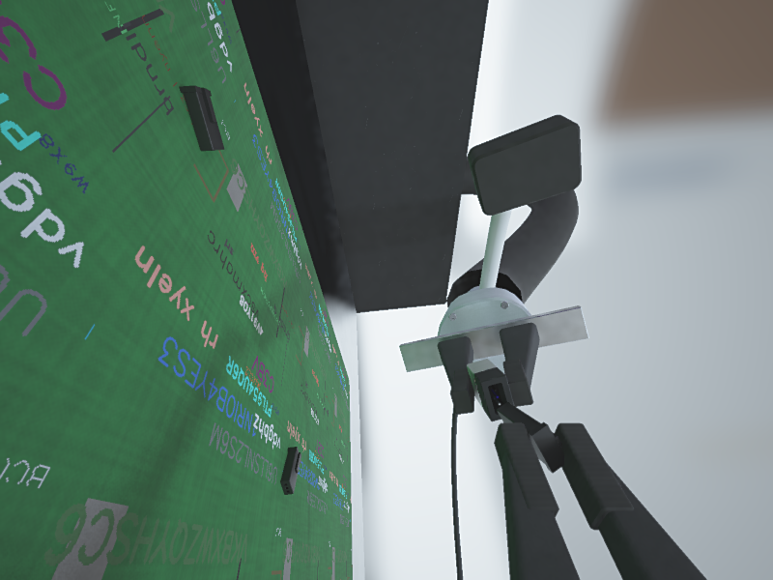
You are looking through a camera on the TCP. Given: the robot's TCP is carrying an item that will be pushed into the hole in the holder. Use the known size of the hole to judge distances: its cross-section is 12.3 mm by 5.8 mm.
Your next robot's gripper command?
Tilt the item's back end 10 deg left and 4 deg down in the image, pivoting on its tip. Twist it 13 deg clockwise, as seen from its back end. Shift the item 1 mm left and 4 mm up in the image. Then push it straight in.
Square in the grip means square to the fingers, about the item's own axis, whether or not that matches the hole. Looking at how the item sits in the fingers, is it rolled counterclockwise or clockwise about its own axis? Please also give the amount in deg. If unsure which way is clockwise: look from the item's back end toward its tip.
counterclockwise, 30 deg
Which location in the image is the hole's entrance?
(498, 398)
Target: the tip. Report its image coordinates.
(509, 418)
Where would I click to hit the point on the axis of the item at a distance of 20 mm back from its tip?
(544, 444)
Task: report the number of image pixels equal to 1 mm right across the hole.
2.5
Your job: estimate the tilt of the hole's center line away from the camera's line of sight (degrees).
28 deg
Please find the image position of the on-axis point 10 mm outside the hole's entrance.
(507, 409)
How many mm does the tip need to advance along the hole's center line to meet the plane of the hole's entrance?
9 mm
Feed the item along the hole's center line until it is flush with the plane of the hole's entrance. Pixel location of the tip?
(500, 407)
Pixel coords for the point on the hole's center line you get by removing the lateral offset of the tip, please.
(507, 408)
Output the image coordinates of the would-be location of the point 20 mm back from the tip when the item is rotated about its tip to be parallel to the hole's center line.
(533, 449)
